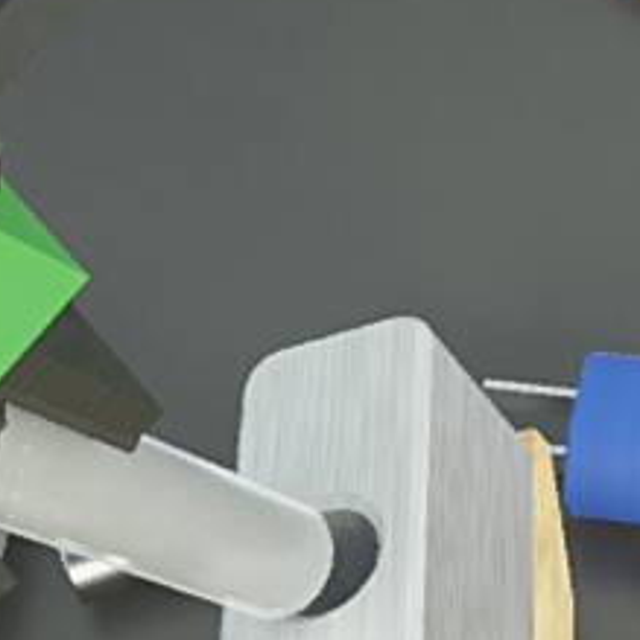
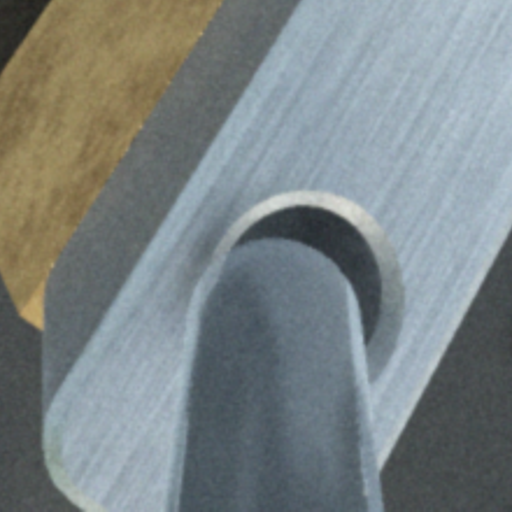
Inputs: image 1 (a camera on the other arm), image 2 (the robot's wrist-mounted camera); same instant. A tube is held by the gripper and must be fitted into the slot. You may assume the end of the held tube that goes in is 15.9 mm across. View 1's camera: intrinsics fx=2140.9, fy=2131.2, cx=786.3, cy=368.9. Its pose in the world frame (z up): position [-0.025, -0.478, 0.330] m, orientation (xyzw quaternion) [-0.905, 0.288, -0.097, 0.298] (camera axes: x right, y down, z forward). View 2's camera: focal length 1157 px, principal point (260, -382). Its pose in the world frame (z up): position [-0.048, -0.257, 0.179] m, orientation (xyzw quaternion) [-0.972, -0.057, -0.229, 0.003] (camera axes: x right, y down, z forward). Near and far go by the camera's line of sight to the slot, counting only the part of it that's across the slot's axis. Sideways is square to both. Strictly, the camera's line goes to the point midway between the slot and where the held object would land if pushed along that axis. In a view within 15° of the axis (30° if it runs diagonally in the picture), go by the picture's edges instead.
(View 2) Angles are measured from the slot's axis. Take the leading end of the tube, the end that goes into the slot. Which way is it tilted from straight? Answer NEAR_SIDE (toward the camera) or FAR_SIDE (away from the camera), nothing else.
NEAR_SIDE
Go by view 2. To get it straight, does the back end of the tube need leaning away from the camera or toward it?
Toward the camera
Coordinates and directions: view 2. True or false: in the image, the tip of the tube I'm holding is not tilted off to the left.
True
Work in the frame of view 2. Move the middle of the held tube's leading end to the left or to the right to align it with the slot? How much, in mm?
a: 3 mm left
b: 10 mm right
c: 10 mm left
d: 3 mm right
d
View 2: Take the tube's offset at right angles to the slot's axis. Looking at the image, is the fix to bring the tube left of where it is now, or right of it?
The fix is to bring it right.
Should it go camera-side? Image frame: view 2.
No.
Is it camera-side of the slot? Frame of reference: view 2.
Yes.
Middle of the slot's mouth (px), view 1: (318, 555)
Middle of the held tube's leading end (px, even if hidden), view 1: (285, 561)
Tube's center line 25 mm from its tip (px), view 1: (170, 516)
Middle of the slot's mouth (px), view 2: (303, 303)
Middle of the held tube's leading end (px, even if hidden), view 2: (273, 319)
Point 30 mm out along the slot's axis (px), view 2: (395, 466)
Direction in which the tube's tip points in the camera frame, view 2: [0.02, 0.01, 1.00]
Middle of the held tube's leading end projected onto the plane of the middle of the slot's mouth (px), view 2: (267, 305)
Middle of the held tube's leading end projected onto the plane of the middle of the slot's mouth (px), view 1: (297, 573)
